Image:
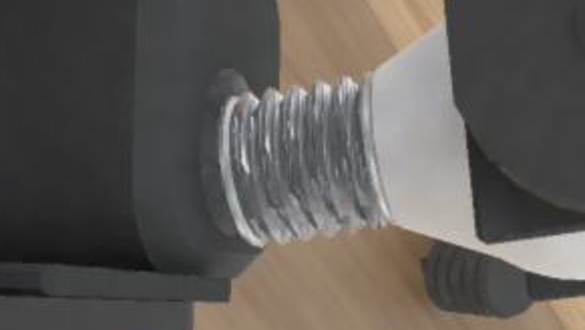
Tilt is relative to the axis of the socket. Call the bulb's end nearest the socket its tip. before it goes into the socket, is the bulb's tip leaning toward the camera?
yes

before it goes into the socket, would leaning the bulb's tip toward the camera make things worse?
yes

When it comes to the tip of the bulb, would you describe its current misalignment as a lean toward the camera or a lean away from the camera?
Toward

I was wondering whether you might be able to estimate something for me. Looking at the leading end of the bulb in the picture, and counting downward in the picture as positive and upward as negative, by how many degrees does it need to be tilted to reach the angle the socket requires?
-9°

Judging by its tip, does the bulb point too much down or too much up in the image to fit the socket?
down

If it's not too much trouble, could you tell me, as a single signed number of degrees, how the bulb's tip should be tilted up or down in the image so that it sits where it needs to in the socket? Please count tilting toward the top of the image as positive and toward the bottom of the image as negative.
+9°

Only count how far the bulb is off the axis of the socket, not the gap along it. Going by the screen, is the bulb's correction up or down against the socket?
The correction is up on the screen.

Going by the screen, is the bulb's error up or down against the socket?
The error is down on the screen.

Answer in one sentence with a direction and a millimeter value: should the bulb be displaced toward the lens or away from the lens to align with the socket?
It should be displaced 2.9 mm away from the lens.
